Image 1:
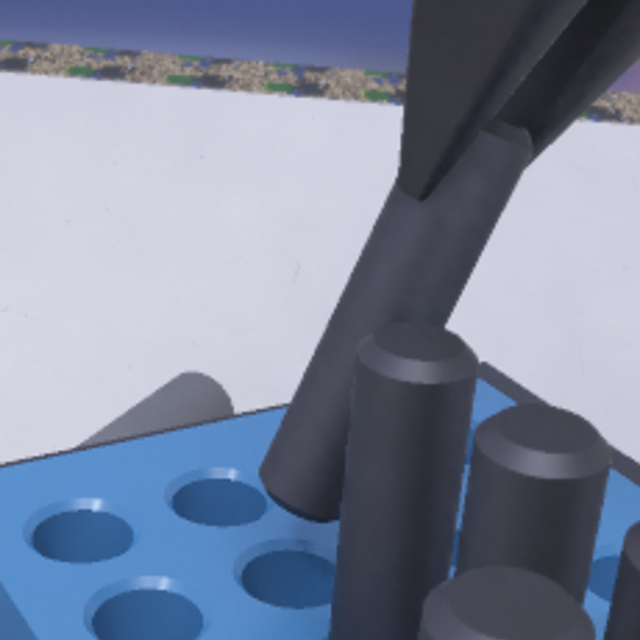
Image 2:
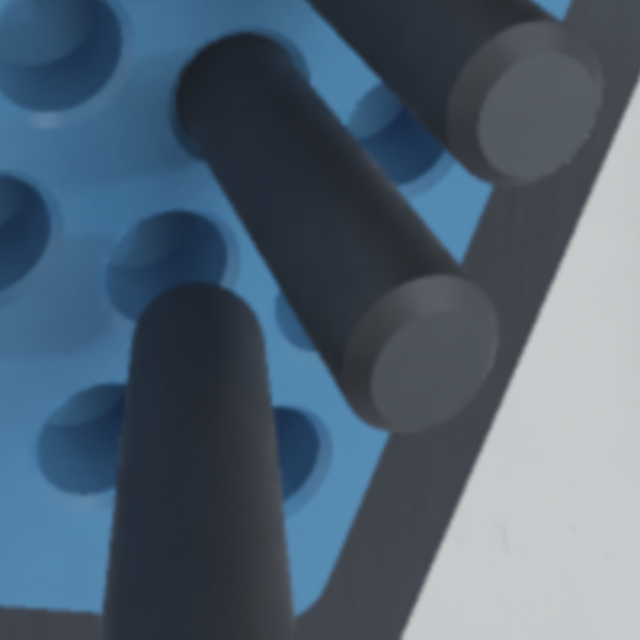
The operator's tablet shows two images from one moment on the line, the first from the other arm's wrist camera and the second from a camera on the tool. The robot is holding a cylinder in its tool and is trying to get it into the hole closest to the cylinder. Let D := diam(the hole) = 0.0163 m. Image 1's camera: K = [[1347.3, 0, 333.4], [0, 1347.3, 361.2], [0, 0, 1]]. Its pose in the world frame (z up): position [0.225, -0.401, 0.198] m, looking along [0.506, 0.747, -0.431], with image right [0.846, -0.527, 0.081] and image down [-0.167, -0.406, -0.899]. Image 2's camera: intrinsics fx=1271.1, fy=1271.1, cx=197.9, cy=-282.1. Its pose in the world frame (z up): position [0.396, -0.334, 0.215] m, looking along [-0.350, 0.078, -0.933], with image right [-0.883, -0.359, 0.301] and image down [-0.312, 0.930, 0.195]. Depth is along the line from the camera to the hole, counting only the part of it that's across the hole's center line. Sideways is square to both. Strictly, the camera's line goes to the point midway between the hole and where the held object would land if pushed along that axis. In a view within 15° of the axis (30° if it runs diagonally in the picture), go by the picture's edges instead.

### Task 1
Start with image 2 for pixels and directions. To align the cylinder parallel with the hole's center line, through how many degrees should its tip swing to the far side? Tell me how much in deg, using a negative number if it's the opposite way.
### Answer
-18
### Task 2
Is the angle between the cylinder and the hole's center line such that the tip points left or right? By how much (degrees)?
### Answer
12° right
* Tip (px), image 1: [300, 501]
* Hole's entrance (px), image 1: [293, 572]
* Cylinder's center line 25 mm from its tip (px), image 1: [369, 359]
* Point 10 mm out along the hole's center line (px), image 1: [297, 517]
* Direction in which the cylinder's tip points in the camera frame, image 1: [-0.41, 0.87, 0.28]
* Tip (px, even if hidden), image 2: [198, 340]
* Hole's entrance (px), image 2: [170, 274]
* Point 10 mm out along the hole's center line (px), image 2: [193, 325]
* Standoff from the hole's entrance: 12.8 mm
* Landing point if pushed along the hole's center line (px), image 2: [167, 275]
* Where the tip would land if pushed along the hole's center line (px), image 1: [294, 571]
